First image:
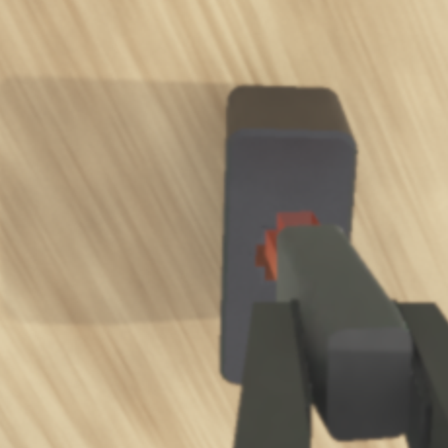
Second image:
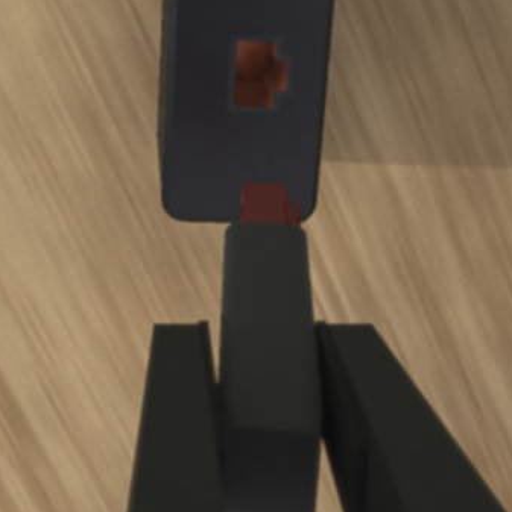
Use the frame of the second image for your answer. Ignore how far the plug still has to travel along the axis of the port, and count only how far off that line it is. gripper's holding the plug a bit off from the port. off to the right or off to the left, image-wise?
to the left
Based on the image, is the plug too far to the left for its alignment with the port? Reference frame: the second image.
Yes
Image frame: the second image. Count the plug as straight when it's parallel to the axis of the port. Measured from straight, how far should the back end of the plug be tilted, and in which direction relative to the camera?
5°, toward the camera
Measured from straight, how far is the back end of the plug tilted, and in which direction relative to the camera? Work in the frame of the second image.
5°, away from the camera
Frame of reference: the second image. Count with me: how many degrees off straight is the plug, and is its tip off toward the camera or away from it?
5 degrees, toward the camera.
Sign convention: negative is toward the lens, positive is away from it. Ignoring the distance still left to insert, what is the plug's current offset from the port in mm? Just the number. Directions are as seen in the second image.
14.6
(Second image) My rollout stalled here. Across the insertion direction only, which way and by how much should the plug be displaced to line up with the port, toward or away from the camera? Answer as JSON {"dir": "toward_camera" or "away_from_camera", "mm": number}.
{"dir": "toward_camera", "mm": 14.6}
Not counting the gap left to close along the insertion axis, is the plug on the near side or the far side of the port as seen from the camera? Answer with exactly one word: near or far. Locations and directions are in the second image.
far
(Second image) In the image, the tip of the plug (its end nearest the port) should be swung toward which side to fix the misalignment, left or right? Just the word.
left
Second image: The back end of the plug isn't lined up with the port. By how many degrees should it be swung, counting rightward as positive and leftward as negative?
+8°
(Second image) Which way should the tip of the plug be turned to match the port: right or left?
Left
